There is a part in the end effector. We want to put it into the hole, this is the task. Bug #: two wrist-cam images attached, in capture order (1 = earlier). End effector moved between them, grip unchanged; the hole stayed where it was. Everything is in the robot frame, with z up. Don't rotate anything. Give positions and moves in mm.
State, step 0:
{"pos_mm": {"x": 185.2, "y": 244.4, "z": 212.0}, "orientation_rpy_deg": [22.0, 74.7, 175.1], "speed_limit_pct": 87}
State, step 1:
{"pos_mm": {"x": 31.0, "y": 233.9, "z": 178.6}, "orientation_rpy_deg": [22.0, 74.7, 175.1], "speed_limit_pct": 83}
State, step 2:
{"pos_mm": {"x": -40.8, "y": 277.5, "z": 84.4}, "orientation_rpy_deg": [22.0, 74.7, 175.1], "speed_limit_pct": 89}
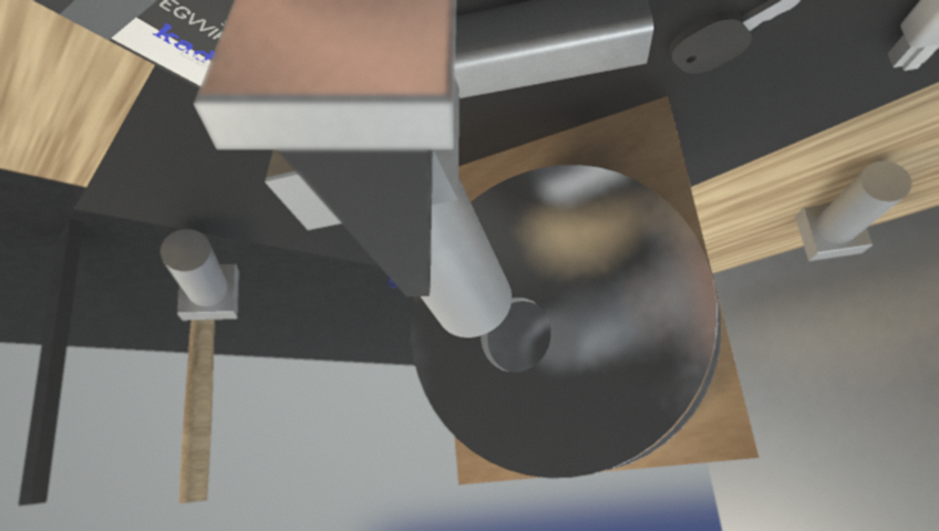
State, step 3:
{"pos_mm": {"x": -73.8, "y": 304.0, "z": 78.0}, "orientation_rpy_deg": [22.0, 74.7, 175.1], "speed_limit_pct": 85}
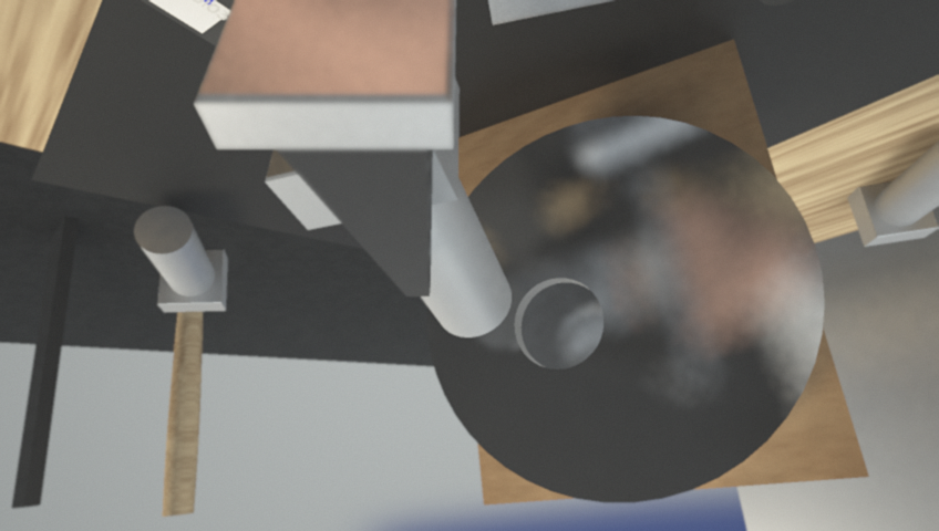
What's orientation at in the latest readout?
[22.0, 74.7, 175.1]

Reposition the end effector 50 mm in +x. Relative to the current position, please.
{"x": 50.0, "y": 0.0, "z": 0.0}
